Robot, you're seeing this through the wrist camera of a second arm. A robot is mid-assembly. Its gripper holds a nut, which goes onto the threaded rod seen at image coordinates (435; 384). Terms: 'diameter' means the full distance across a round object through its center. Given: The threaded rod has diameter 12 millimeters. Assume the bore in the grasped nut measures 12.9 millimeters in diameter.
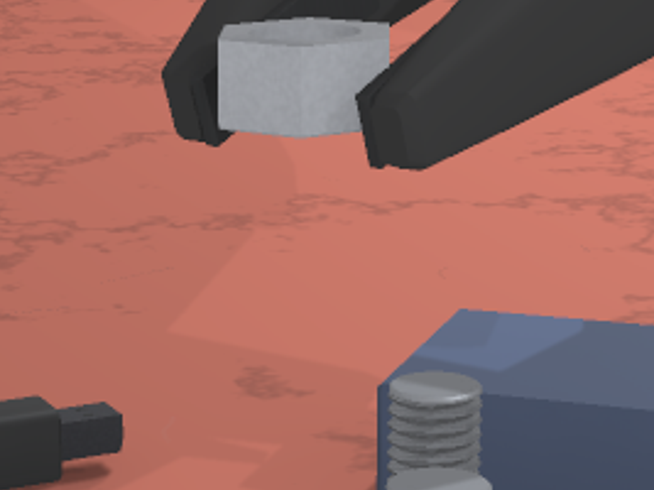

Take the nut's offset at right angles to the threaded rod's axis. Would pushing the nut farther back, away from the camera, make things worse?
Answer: No
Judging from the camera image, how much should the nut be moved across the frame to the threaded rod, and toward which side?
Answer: 16 mm toward the right
